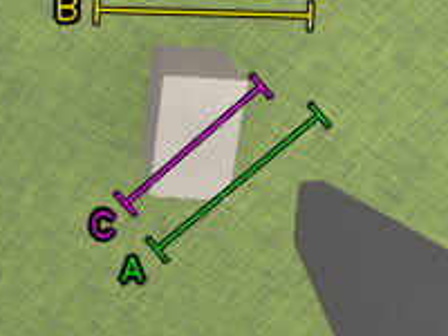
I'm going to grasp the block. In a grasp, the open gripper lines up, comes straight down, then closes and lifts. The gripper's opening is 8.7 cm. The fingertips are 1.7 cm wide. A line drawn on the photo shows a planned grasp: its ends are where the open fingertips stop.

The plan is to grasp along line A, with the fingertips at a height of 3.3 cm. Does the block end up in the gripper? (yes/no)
no
